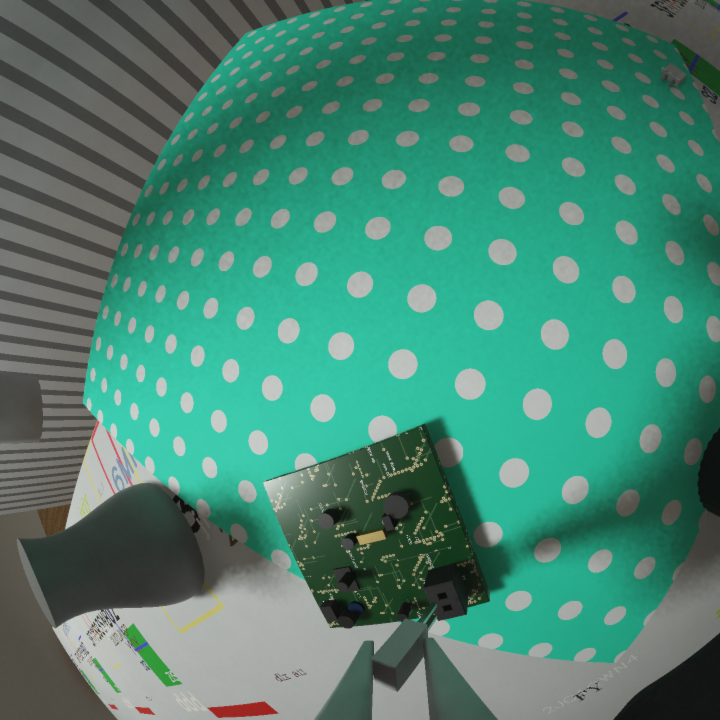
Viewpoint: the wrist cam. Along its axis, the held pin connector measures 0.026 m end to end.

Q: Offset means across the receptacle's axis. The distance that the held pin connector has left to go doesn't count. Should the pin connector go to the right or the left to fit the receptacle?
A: It should go to the right.

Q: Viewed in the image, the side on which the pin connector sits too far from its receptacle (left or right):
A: Left

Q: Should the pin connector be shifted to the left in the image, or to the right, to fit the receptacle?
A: It should be shifted to the right.

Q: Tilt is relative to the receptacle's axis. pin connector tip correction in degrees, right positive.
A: -16

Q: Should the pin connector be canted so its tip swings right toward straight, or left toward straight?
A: Left

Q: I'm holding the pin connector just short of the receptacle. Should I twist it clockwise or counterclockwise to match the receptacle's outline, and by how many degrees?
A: Counterclockwise, 19 degrees.

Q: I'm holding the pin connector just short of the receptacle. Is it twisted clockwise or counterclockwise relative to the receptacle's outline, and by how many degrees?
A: Clockwise, 19 degrees.

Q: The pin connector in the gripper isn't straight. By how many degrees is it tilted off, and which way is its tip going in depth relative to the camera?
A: 8°, tip toward the camera

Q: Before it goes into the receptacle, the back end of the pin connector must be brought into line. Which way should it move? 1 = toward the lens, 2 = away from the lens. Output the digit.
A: 1

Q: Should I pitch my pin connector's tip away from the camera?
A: Yes.

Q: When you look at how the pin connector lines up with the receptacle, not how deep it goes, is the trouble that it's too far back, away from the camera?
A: No

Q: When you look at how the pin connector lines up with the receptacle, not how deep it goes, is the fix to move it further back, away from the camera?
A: Yes

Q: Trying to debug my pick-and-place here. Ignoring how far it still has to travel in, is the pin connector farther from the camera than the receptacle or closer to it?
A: Closer
